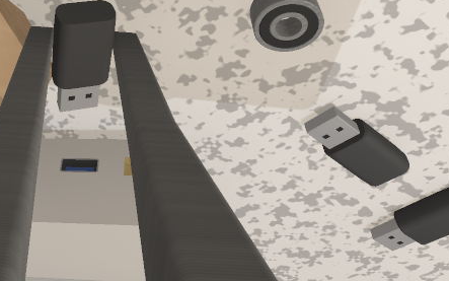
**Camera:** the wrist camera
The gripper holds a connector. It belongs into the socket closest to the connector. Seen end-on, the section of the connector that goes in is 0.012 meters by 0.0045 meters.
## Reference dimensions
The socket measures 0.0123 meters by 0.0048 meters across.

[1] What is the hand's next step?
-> Swing the connector's rear end 10 degrees left and 2 degrees away from the camera, pivoting on its tip. Roll it 20 degrees clockwise, as seen from its rear end. Move the connector 2.5 mm left and 1.1 mm away from the camera. Then push it straight in.

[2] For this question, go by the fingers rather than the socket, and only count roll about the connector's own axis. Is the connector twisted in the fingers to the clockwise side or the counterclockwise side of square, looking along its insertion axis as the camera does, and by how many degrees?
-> the counterclockwise side, 15 degrees

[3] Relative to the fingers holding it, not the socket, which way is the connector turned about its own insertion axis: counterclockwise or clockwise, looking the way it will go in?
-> Counterclockwise

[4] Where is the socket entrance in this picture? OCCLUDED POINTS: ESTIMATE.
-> (79, 165)

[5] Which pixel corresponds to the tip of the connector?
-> (77, 104)

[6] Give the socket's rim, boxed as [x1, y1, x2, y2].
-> [61, 159, 97, 171]

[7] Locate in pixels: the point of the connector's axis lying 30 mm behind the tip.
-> (84, 29)

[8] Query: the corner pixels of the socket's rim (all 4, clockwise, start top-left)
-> (62, 159), (97, 159), (96, 171), (61, 170)

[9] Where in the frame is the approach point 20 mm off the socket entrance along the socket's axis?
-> (72, 126)

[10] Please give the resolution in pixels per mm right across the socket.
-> 2.9

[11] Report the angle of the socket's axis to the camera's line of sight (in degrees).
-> 38 degrees

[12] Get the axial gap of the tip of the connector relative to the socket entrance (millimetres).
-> 30.5 mm

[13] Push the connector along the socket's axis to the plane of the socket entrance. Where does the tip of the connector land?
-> (86, 166)
